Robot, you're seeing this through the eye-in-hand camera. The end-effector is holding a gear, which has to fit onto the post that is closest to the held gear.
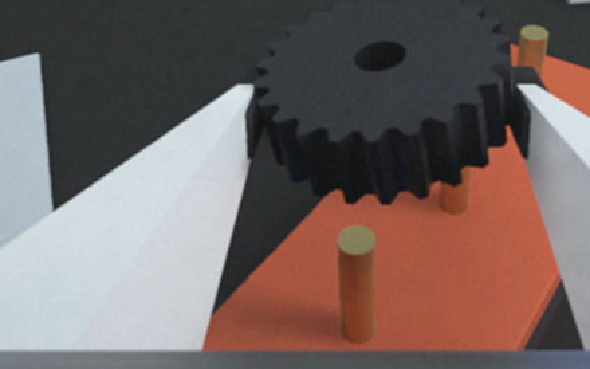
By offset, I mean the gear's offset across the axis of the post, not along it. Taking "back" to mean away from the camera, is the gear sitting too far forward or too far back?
too far forward
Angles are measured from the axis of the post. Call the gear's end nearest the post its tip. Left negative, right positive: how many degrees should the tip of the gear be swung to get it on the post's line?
-9°
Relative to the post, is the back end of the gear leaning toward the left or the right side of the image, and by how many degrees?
Toward the left side, 9 degrees
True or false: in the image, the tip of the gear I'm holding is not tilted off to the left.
True
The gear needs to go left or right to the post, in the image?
Left
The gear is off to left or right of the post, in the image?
Right
